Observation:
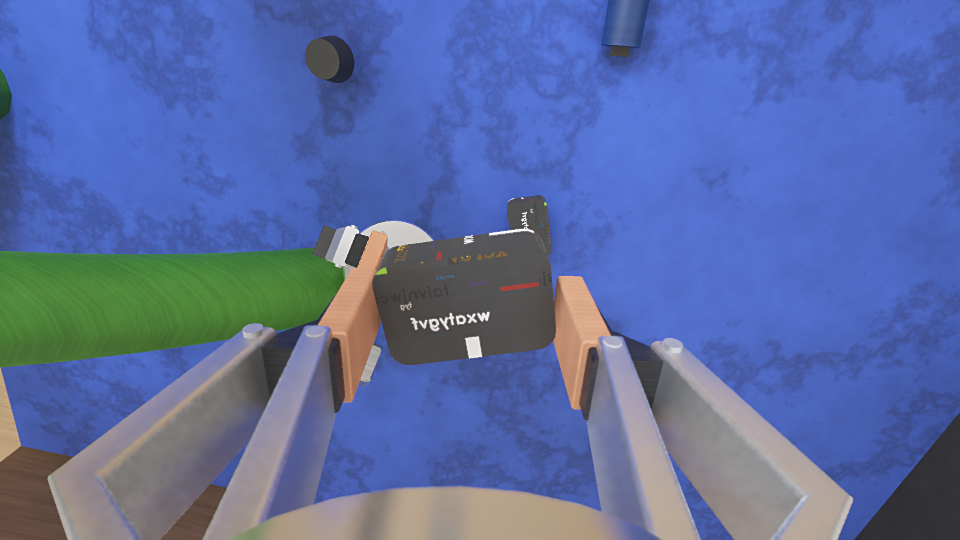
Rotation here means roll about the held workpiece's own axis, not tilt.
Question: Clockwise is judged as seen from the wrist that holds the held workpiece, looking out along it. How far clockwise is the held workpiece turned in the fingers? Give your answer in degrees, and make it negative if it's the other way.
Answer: -10.7

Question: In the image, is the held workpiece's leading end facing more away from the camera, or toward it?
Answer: Away
